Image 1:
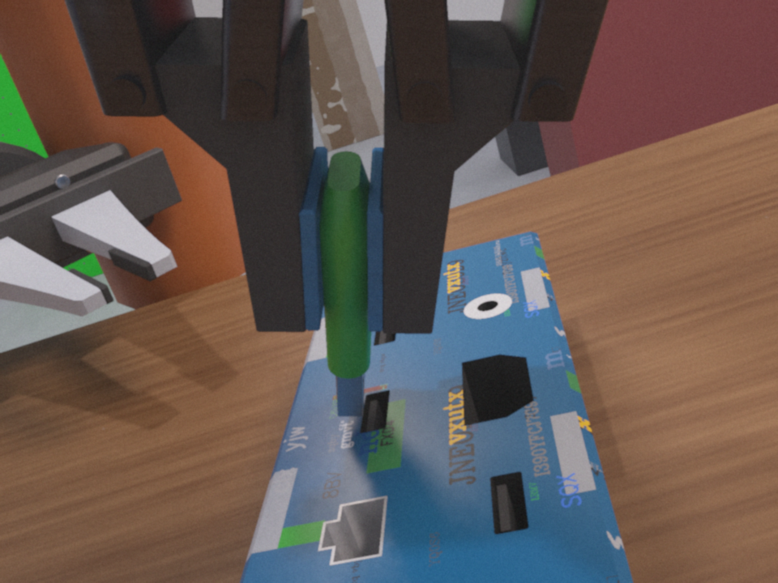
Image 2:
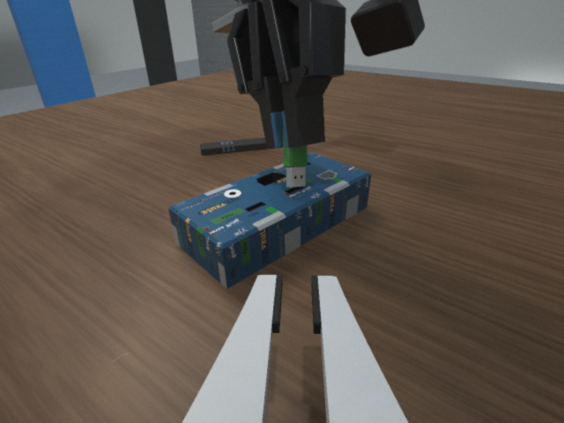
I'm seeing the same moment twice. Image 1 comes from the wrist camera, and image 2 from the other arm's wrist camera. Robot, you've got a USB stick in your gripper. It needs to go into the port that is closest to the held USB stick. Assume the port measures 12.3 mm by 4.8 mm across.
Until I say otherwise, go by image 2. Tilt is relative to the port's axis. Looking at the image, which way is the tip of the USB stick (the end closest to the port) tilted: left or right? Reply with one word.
right

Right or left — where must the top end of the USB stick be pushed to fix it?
It must be pushed to the right.

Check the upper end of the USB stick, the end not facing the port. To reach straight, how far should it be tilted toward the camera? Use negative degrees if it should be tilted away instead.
23°

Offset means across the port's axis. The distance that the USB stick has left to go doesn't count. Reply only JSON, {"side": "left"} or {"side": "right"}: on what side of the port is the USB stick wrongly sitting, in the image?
{"side": "right"}

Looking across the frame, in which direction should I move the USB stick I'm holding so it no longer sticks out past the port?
To the left.

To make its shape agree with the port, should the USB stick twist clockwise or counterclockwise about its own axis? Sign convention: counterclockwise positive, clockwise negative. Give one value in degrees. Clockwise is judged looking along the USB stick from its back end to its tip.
-1

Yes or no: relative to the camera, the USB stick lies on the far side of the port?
No
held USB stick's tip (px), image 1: (351, 392)
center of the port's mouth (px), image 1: (375, 410)
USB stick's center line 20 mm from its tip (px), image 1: (349, 309)
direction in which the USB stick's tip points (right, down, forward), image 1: [-0.01, 0.76, 0.65]
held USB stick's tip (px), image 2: (296, 186)
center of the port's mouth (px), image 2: (294, 189)
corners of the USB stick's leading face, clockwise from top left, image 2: (286, 187), (300, 185), (305, 186), (291, 187)
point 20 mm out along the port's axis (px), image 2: (294, 159)
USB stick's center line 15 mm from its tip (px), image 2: (295, 161)
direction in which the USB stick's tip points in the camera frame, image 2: [0.03, 0.99, 0.14]
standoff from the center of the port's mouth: 4 mm
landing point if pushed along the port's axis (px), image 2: (296, 192)
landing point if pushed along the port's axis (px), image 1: (358, 409)

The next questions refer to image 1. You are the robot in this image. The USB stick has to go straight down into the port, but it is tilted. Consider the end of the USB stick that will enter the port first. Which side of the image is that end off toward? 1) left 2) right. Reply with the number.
1

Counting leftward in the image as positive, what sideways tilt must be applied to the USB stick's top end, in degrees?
12°

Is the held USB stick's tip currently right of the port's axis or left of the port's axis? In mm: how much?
3 mm left
